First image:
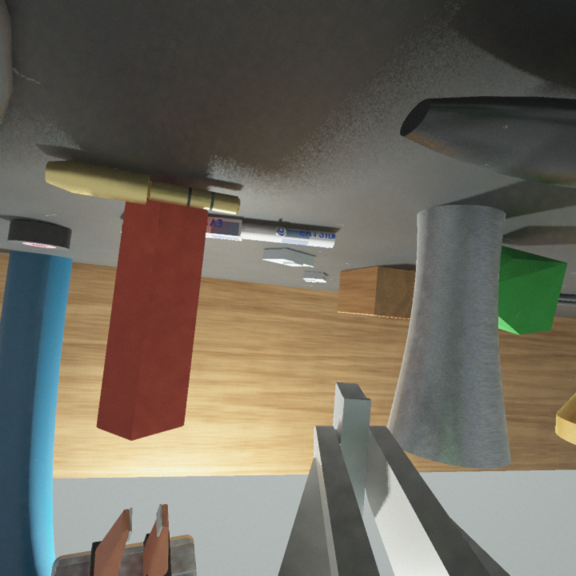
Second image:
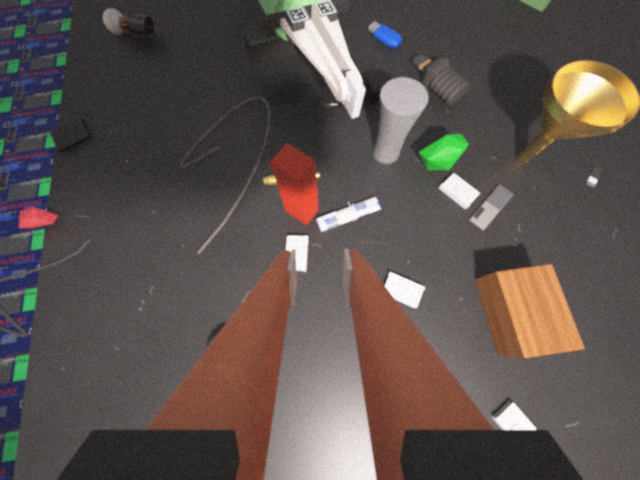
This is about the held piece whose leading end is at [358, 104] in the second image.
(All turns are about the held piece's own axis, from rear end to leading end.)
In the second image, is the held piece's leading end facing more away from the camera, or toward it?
Toward

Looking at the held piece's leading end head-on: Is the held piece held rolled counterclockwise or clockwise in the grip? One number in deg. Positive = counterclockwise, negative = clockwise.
4.1
